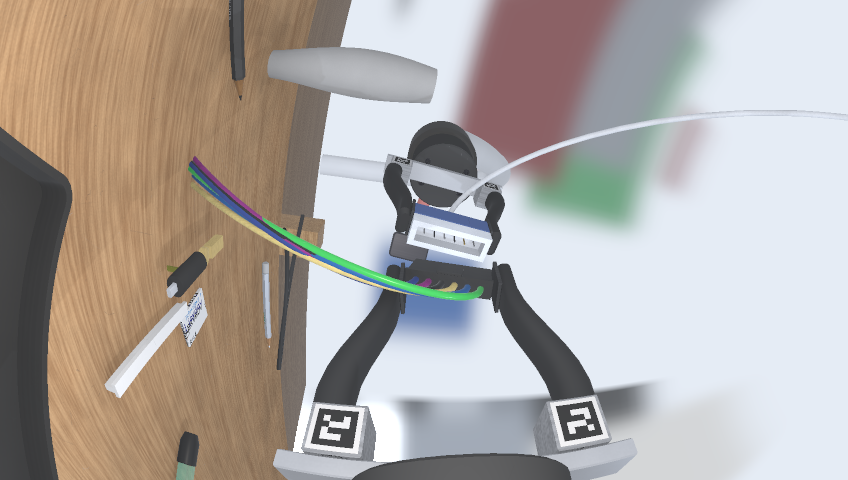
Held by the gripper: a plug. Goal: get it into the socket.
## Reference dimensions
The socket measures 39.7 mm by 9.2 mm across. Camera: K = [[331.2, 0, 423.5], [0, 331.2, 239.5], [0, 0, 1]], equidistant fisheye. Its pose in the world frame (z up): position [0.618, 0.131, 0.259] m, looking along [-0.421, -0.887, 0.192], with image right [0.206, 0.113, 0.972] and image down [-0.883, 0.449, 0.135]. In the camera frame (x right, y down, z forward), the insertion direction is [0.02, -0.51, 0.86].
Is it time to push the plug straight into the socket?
No. Swing the plug's rear end 8 degrees right and 19 degrees away from the camera, pivoting on its leading end. Twist it 12 degrees clockwise, as seen from its rear end. Move the plug 3.7 mm toward the camera. Then slide it straight in.
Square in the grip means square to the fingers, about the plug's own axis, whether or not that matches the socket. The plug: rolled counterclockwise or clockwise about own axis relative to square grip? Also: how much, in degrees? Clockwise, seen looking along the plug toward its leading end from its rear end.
clockwise, 6 degrees
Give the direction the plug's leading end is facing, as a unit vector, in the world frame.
[-0.18, -0.92, 0.35]
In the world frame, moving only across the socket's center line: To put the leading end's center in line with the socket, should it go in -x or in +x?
+x
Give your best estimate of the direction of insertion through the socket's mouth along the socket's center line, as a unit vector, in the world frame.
[0.09, -0.99, 0.12]
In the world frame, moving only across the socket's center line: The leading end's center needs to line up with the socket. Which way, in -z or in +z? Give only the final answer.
-z
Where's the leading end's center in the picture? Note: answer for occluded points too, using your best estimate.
(452, 271)
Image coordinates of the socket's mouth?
(449, 241)
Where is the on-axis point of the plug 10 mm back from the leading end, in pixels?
(450, 277)
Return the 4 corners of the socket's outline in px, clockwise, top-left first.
(417, 226), (485, 243), (479, 256), (413, 240)
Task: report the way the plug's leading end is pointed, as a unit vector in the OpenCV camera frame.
[0.20, -0.21, 0.96]
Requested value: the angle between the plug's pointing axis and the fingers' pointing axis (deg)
21 degrees
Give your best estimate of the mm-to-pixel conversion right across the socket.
1.8
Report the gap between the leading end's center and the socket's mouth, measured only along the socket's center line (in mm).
23.4 mm
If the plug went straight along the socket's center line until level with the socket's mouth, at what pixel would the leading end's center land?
(450, 247)
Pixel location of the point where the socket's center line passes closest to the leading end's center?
(451, 265)
